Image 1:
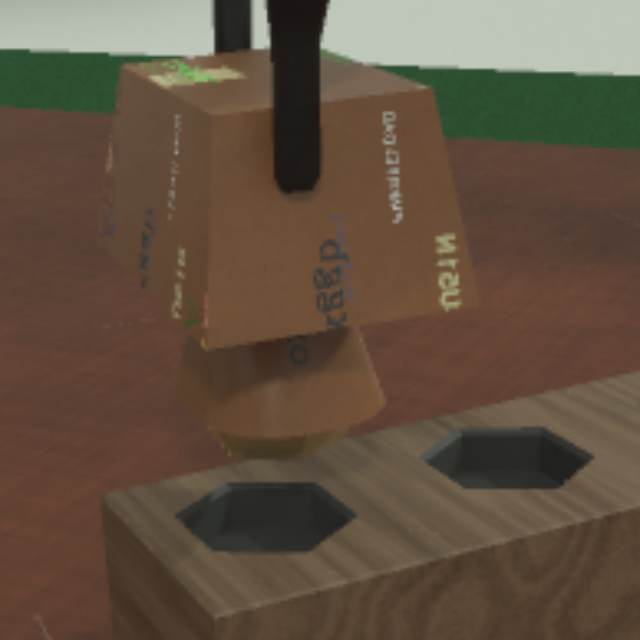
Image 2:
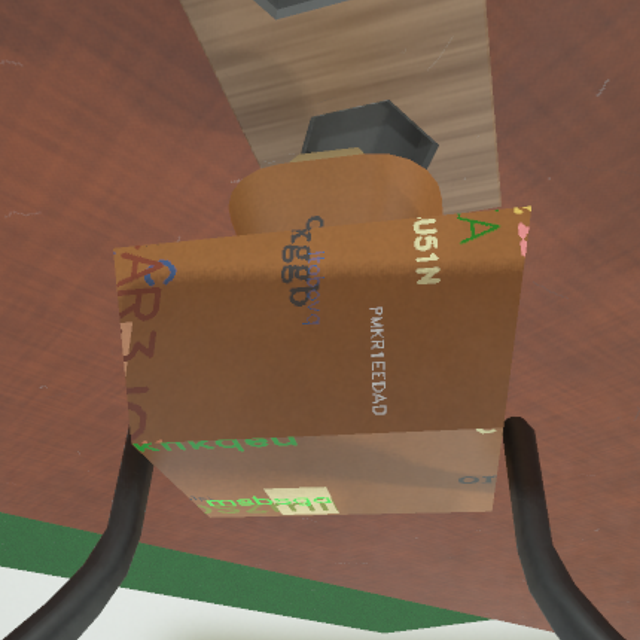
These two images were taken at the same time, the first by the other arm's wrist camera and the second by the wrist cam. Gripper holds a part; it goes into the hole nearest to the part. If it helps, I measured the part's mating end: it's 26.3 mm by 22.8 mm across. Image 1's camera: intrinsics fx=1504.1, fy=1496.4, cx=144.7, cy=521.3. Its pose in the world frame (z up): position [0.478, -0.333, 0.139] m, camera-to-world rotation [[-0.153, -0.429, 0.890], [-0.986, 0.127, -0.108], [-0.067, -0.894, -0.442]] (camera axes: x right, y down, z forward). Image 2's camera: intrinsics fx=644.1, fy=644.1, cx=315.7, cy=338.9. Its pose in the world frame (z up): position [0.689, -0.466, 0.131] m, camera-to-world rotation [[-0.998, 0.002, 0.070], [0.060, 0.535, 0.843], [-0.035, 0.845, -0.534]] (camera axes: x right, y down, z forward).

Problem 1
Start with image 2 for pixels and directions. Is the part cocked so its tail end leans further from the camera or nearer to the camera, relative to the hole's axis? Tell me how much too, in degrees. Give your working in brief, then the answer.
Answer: If it were straight, the part would be seen about 45° from end-on
It's seen about 45° from end-on
Its tail end leans 45 - 45 = 0°
=> 0°
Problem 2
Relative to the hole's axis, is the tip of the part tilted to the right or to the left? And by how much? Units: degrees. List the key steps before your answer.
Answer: Tip at (336, 188)
50 mm back along its center line: (330, 440)
If it were straight, that would be at (330, 440)
The difference has a component of 0.0 px to the right
At about 7.0 px/mm, that's 0.0 / 7.0 = 0.0 mm
Its tail end leans asin(0.0 / 50) = 0° that way
=> 0°
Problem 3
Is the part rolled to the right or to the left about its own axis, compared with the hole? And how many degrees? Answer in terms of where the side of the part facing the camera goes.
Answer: 6° right
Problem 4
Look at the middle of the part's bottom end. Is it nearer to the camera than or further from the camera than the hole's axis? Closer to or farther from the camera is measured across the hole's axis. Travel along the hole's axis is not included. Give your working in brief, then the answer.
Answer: Image 2: tip at (336, 188), hole at (364, 160)
Image 1: tip at (276, 436), hole at (265, 515)
Let g be the gap along the axis, d the offset away from image 2's camera, and s the offset to the right in image 2
s ≈ -5.3 mm
In image 2 it looks 4.9 mm out along the axis: 0.67 g + 0.74 d + 0.02 s = 4.9
In image 1 it looks 12.4 mm out along the axis: 0.9 g - 0.08 d - 0.43 s = 12.4
Solving: g = 11.0 mm, d = -3.2 mm
=> nearer
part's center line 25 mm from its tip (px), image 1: (271, 285)
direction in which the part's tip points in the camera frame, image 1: [0.07, 0.89, 0.44]
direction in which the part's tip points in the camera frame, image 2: [0.04, -0.85, 0.53]
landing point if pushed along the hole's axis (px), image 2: (337, 147)
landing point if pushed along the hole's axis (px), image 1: (278, 499)
